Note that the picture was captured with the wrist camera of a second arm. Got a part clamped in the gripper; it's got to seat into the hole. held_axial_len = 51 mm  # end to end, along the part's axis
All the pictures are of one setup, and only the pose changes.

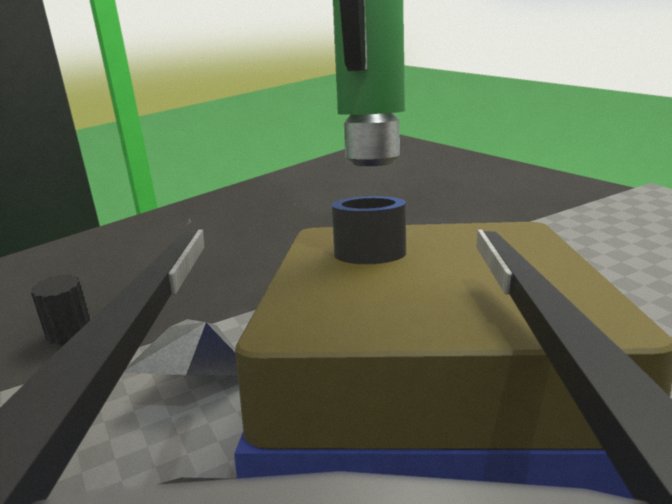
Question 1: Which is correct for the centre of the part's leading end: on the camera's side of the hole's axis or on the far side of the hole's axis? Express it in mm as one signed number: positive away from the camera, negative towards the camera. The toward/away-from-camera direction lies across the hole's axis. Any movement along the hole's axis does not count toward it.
-0.5
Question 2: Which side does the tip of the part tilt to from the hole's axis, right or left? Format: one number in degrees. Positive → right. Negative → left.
0.0
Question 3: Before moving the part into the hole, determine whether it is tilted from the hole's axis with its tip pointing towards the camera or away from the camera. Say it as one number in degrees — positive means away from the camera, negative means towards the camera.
0.1
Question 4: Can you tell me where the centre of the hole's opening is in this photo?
(368, 203)
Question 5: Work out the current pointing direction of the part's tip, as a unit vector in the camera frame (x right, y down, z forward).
[0.04, 0.96, 0.27]
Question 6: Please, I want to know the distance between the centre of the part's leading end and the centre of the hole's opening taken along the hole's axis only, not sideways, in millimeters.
11.3 mm

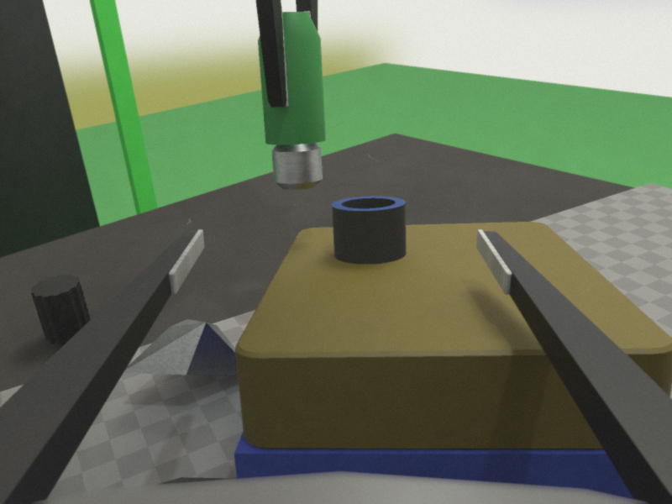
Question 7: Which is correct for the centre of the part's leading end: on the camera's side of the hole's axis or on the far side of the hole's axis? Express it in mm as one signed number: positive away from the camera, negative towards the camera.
18.2
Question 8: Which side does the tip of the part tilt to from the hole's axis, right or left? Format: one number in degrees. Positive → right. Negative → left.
0.0
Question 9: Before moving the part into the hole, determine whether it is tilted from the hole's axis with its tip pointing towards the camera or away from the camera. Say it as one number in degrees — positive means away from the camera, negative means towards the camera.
0.0
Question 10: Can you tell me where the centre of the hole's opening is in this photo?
(368, 203)
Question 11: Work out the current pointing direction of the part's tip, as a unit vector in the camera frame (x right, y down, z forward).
[0.04, 0.96, 0.27]
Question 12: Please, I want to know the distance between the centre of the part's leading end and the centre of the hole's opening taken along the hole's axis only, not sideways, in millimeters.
2.7 mm

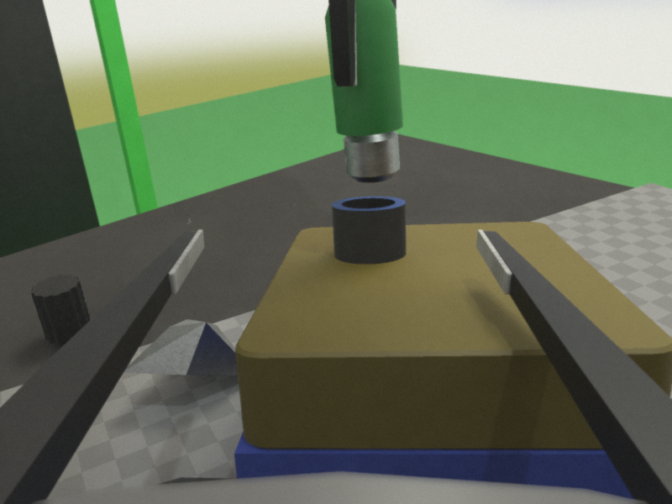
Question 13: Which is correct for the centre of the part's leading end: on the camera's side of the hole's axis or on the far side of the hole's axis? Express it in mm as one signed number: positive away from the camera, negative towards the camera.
1.7
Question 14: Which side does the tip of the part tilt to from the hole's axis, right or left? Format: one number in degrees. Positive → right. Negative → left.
3.0
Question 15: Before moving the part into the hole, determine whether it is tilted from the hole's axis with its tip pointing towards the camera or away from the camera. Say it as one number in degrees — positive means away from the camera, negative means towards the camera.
6.9
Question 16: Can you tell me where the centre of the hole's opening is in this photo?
(368, 203)
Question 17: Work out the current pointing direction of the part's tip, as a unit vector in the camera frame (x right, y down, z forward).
[0.10, 0.92, 0.38]
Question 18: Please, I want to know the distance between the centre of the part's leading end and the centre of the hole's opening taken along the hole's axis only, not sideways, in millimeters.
7.1 mm

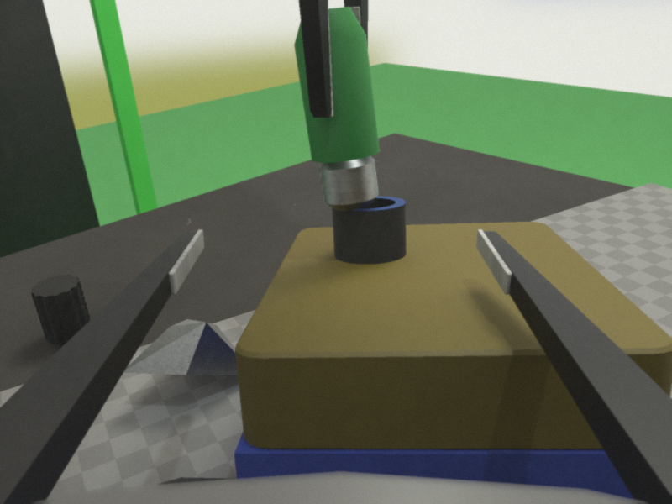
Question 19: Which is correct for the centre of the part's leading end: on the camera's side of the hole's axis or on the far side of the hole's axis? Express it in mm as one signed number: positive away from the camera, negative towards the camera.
-5.4
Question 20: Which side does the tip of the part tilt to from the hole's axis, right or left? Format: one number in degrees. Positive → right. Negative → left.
5.2
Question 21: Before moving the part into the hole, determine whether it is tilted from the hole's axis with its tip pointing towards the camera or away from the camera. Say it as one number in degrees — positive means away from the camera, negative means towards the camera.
3.1
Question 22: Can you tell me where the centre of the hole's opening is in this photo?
(368, 203)
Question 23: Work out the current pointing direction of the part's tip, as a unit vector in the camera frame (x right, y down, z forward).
[0.14, 0.94, 0.32]
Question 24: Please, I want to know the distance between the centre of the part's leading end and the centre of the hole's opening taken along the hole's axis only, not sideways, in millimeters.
0.7 mm

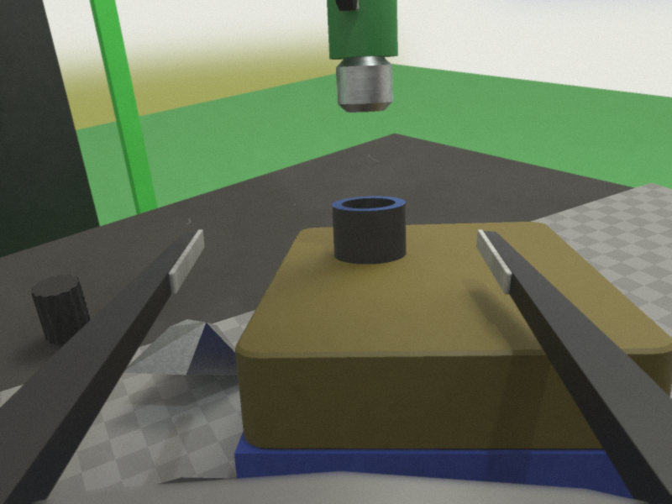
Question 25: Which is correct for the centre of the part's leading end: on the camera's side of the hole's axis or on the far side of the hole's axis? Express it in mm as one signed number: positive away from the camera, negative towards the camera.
0.0
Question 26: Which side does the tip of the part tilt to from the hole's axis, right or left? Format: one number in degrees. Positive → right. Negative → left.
0.0
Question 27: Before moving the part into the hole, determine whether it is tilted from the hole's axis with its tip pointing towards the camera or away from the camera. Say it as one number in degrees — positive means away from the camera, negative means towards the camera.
0.0
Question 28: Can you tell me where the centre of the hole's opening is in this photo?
(368, 203)
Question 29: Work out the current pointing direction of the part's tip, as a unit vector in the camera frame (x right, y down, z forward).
[0.04, 0.96, 0.27]
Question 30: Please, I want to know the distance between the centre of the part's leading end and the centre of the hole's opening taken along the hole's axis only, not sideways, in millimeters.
25.7 mm

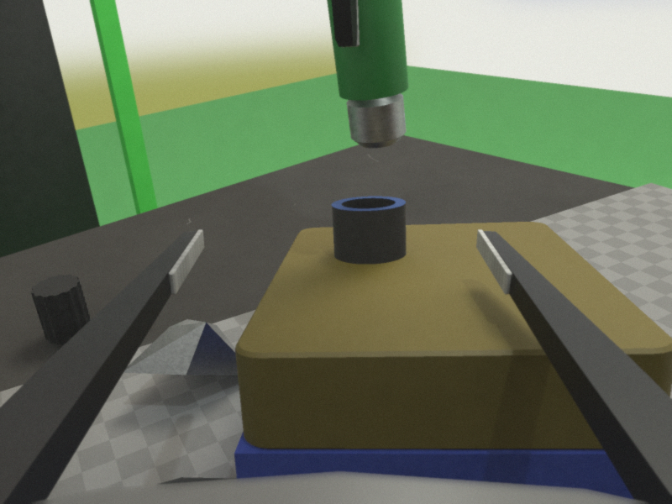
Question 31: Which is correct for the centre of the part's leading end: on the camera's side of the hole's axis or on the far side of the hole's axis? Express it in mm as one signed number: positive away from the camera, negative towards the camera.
-1.4
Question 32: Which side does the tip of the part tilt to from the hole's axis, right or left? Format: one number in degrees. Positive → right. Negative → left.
4.4
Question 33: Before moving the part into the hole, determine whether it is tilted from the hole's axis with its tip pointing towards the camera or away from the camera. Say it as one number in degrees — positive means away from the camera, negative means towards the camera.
12.2
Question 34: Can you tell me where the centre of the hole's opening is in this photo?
(368, 203)
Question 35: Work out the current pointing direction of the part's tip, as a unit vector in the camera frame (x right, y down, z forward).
[0.13, 0.88, 0.46]
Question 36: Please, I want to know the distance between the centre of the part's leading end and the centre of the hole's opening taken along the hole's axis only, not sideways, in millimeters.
17.3 mm

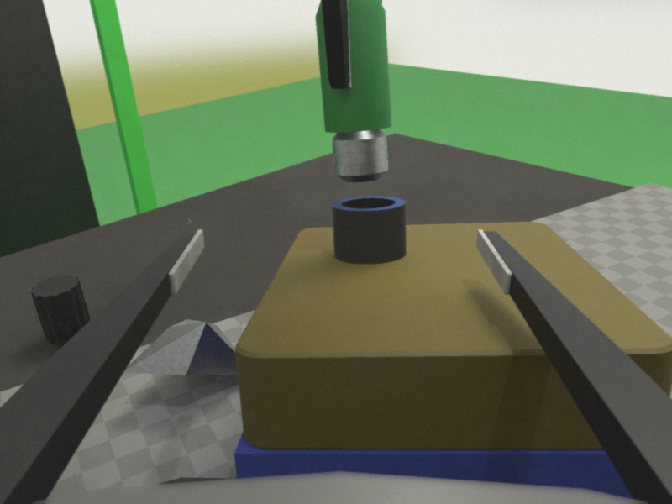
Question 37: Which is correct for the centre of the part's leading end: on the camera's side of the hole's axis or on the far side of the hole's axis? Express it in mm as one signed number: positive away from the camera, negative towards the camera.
-0.3
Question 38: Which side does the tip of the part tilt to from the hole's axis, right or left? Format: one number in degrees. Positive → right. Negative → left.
2.0
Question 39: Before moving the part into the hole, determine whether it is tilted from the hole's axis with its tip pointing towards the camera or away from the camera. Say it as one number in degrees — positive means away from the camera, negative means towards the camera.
0.5
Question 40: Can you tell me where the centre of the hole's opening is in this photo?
(368, 203)
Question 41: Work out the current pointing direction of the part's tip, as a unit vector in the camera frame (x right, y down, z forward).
[0.08, 0.96, 0.28]
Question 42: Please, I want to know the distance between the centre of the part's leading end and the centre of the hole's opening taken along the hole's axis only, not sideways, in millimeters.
7.1 mm

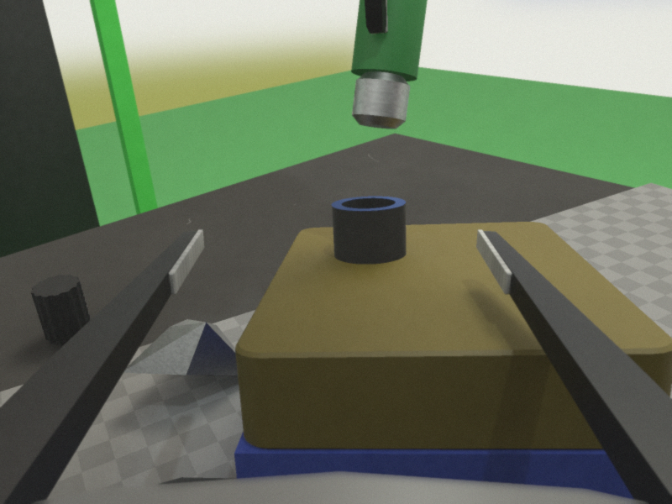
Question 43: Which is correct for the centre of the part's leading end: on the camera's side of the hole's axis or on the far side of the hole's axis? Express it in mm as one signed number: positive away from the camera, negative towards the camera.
3.2
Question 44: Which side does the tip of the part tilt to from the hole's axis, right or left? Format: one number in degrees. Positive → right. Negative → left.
-8.9
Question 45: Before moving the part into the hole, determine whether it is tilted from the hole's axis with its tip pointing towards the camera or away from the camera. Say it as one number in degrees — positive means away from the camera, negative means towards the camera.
-8.4
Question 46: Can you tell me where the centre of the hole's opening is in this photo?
(368, 203)
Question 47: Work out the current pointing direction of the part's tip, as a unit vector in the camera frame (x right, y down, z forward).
[-0.12, 0.98, 0.13]
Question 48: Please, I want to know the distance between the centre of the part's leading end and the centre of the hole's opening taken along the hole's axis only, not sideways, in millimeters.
21.1 mm
